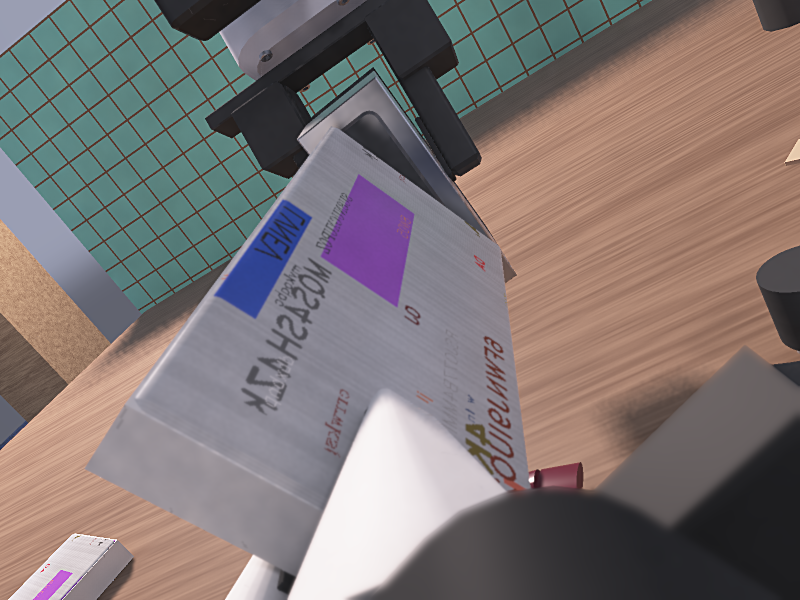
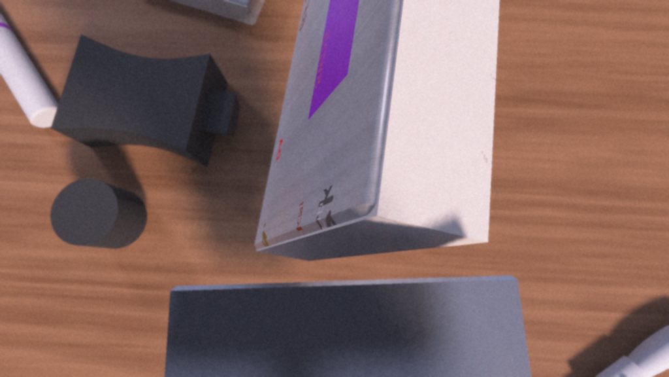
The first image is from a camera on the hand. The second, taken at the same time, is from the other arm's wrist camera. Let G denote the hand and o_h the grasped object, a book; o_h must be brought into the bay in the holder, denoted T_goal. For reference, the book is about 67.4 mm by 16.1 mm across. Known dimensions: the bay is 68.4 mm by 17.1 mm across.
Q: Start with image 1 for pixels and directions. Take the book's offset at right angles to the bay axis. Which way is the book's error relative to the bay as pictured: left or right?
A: Left

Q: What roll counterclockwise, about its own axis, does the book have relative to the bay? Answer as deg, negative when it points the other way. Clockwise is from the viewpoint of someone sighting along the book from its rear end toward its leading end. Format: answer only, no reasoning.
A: +18

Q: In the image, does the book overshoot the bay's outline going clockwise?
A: No.

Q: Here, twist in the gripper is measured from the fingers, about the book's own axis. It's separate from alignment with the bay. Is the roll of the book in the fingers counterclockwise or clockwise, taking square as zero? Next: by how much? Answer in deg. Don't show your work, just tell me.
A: 0°

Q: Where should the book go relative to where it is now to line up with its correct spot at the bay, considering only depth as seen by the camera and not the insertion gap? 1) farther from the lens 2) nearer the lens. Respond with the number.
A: 1

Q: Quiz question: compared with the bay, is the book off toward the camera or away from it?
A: Toward it

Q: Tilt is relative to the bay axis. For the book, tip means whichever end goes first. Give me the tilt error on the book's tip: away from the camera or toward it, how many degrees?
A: Toward the camera, 4°

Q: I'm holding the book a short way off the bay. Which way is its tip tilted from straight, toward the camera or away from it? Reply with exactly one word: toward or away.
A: toward
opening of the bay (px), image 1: (413, 211)
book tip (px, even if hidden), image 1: (407, 206)
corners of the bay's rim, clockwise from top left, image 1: (328, 144), (371, 110), (489, 272), (450, 299)
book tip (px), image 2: (326, 248)
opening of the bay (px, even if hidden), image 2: (326, 286)
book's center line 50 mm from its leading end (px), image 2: (362, 19)
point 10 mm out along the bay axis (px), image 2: (325, 234)
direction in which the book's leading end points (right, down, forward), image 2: [-0.15, 0.95, -0.27]
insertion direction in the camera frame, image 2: [0.03, 0.97, -0.25]
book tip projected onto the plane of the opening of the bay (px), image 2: (327, 286)
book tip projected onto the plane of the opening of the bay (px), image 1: (405, 201)
